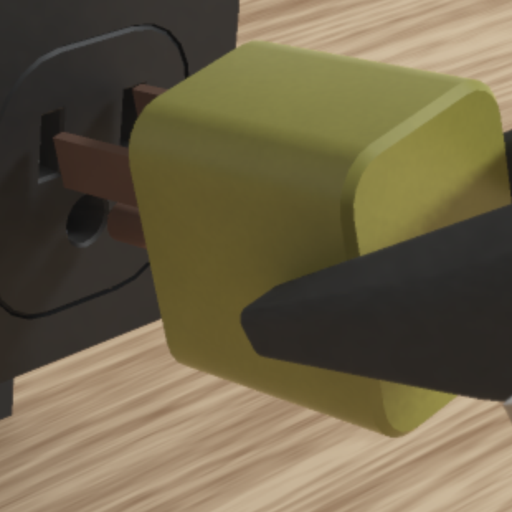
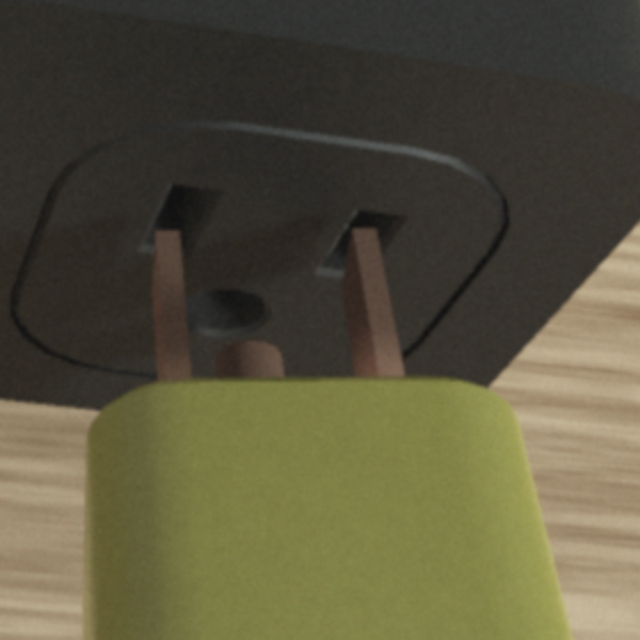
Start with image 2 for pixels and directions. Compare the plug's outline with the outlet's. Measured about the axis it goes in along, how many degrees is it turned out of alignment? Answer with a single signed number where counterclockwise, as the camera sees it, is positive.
+12 degrees
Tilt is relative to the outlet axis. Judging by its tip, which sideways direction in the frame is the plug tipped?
Left
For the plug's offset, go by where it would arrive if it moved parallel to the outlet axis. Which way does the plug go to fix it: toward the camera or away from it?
Away from the camera, 1 mm.
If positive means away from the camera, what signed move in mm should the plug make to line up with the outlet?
+1 mm
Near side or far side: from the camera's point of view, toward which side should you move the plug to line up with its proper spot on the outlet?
Far side
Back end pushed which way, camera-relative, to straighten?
Away from the camera.
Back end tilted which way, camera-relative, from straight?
Toward the camera.
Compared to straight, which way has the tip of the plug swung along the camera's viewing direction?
Away from the camera
